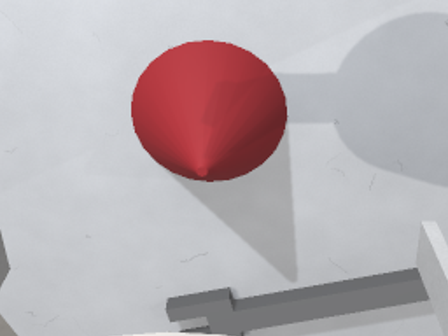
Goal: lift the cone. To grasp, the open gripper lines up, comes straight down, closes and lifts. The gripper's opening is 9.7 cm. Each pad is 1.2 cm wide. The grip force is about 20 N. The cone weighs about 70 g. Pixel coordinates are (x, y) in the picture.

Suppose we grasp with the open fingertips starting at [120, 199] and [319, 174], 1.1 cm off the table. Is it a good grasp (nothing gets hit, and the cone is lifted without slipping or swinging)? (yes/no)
no
